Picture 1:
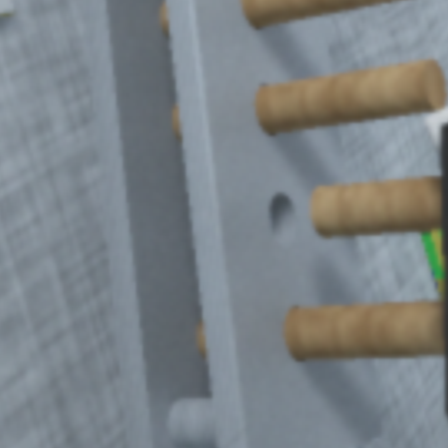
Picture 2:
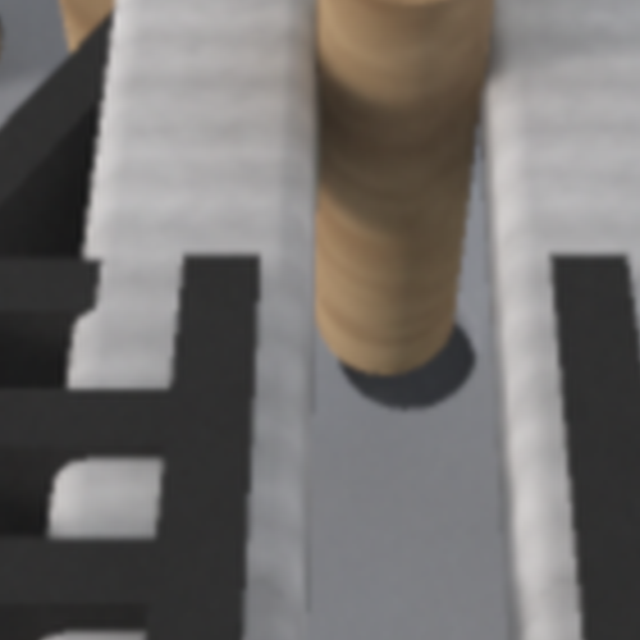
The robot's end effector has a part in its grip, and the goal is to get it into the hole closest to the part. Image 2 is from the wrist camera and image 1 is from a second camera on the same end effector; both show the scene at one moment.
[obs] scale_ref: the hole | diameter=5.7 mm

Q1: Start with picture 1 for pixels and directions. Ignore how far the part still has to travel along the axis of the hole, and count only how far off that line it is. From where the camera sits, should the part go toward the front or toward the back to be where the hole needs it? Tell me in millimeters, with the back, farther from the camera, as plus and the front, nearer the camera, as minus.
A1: +1 mm
